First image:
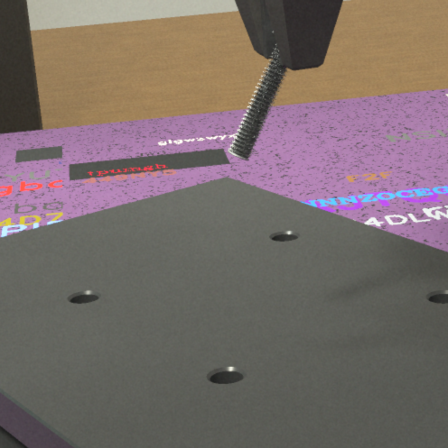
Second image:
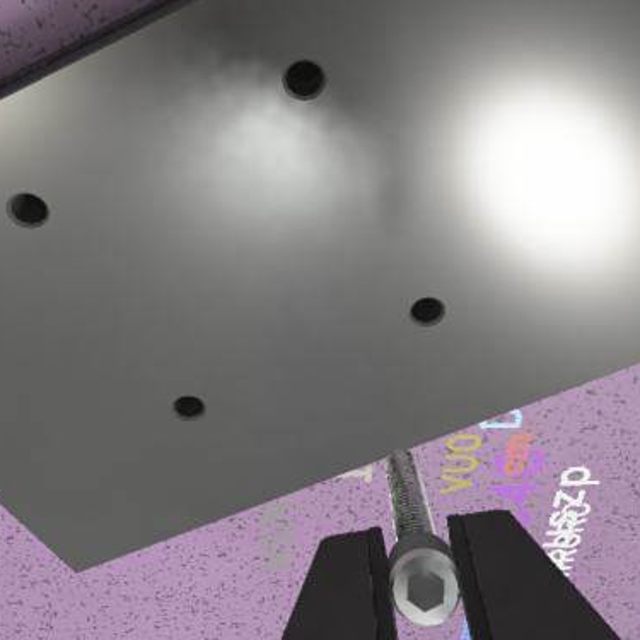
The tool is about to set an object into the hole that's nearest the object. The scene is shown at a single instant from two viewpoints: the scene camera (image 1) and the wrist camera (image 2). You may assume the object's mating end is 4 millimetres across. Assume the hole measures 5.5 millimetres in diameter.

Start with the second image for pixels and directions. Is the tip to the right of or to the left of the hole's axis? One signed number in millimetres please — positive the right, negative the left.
-8.4
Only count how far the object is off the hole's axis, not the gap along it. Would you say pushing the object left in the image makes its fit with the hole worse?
Yes
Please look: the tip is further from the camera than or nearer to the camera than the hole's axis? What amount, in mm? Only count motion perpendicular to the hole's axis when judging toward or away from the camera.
8.1 mm nearer
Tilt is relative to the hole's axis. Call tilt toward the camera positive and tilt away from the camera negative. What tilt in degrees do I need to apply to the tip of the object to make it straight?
+29°
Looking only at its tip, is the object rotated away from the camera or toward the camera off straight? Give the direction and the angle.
Away from the camera, 29°
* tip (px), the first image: (238, 156)
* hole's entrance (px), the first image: (226, 375)
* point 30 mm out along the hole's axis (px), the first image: (212, 200)
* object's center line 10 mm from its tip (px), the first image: (263, 99)
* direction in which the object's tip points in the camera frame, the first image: [-0.41, 0.90, 0.17]
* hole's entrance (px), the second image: (427, 312)
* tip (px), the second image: (401, 464)
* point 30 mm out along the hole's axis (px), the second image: (470, 467)
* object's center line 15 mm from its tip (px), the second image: (415, 534)
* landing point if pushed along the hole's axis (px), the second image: (371, 286)
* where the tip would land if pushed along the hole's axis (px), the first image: (252, 346)
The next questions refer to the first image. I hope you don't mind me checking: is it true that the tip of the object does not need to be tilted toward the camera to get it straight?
Yes
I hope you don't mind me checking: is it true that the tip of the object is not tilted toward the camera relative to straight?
No
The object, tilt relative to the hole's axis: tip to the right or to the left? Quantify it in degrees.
28° left
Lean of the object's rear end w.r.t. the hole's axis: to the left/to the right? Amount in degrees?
28° right
